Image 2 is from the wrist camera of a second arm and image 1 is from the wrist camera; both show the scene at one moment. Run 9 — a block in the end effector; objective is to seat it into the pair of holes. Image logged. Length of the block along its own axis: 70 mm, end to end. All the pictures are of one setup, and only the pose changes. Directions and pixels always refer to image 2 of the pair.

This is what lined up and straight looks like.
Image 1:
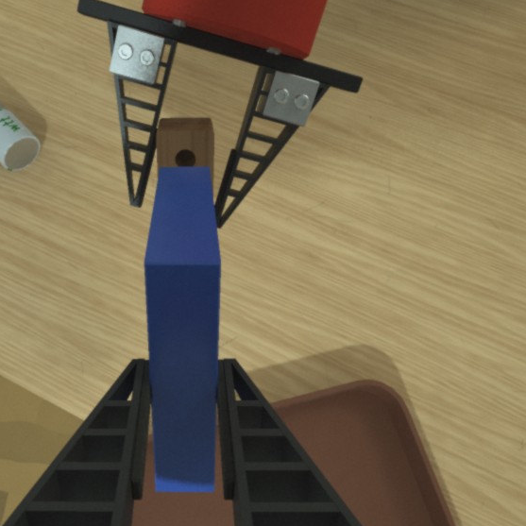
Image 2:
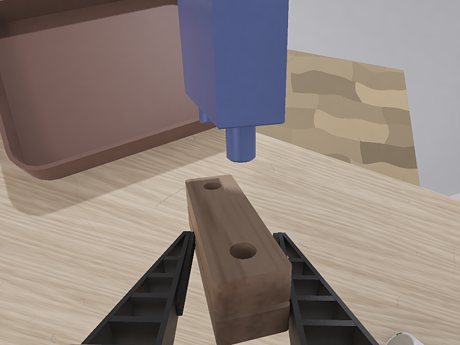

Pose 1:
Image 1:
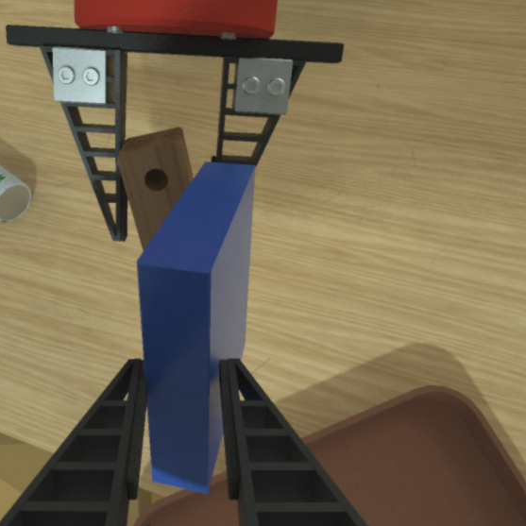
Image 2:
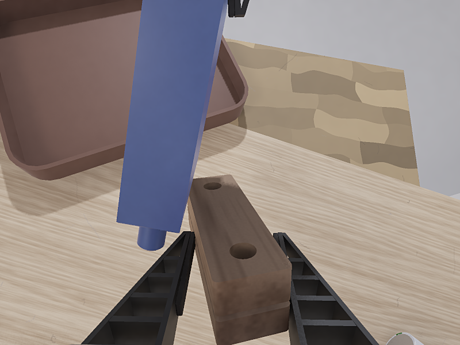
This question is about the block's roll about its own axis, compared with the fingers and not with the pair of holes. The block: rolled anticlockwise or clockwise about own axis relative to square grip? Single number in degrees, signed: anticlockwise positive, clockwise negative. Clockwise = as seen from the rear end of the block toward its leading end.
0
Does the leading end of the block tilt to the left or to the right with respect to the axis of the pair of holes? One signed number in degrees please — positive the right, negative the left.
-15
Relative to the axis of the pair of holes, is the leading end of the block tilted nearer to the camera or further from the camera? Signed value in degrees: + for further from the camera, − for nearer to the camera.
-1
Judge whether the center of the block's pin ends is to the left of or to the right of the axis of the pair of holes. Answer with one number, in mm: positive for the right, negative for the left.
-20.5
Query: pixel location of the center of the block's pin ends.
(165, 207)
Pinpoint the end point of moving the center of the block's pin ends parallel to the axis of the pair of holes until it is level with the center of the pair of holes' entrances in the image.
(166, 215)
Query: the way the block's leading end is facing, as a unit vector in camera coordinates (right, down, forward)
[-0.22, 0.93, 0.30]

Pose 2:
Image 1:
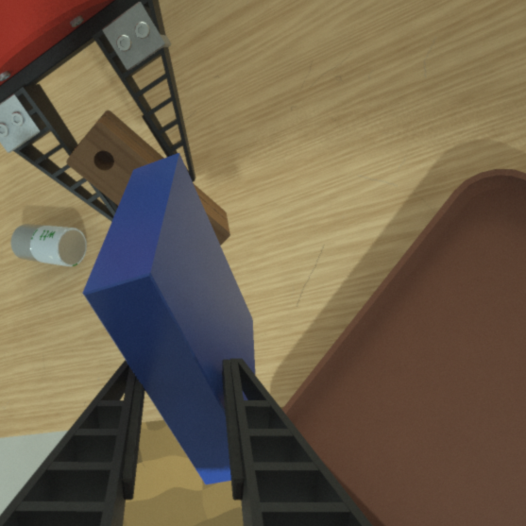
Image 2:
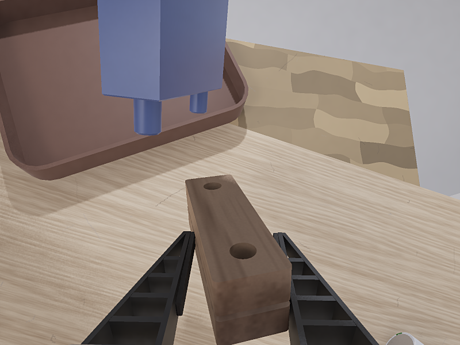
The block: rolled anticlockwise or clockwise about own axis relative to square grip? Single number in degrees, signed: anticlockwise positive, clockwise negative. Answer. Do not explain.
+22
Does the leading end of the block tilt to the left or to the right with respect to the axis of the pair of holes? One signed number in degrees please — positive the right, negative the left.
-7
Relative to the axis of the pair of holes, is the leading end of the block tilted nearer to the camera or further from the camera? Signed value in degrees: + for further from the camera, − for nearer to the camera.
-2
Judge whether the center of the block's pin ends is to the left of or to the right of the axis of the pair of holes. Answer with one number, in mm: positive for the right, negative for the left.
-14.0
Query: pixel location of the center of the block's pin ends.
(178, 120)
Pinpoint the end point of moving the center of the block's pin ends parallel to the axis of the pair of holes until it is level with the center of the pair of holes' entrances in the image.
(185, 199)
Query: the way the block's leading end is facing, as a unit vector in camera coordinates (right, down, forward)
[-0.09, 0.94, 0.32]

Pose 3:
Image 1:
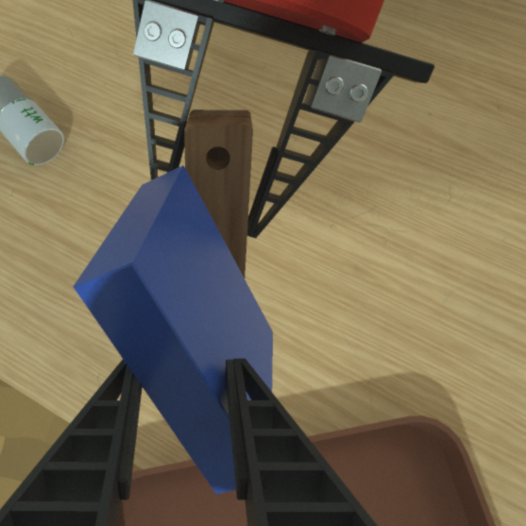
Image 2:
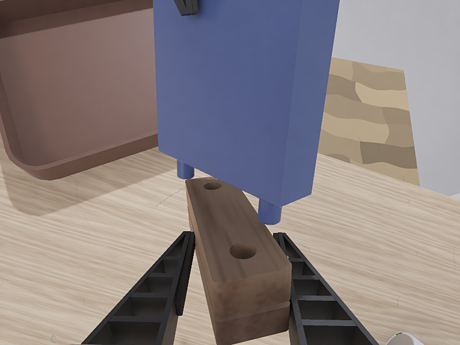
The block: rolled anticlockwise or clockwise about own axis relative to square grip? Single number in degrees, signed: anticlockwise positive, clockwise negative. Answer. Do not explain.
+28
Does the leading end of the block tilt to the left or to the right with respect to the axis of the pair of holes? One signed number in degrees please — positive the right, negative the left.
-4
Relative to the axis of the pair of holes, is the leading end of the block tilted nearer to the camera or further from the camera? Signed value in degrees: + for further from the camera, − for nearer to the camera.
-1
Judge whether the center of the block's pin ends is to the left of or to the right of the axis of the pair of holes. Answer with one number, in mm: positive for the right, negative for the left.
-1.0
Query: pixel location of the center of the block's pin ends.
(221, 195)
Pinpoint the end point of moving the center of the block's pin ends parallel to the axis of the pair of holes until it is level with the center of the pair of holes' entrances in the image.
(221, 203)
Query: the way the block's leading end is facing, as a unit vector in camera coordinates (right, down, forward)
[-0.05, 0.94, 0.34]

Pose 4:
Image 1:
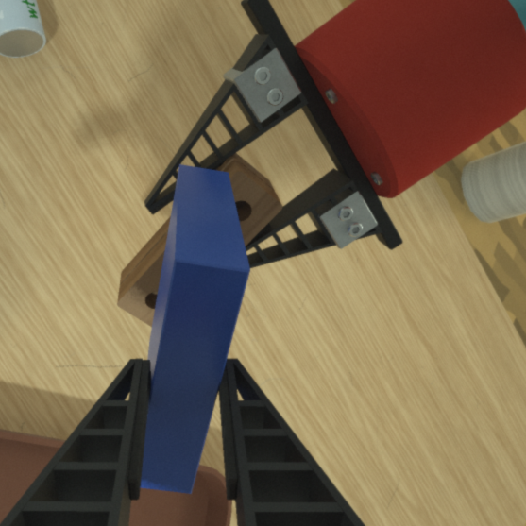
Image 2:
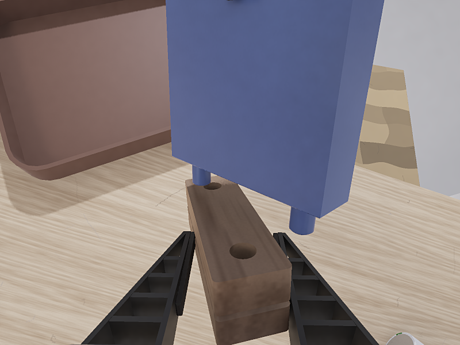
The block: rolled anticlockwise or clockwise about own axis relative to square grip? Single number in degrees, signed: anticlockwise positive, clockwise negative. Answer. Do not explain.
-10
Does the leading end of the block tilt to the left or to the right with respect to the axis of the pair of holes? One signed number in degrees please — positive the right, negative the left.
-3
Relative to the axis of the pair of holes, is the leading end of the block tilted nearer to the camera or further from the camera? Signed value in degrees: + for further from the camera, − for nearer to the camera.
-1
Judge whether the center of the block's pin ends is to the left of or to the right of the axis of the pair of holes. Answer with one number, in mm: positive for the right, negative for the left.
+6.9
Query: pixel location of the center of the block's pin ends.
(244, 202)
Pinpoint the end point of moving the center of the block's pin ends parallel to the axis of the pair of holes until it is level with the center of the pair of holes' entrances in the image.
(244, 211)
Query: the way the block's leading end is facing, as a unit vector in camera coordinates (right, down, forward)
[-0.03, 0.94, 0.35]
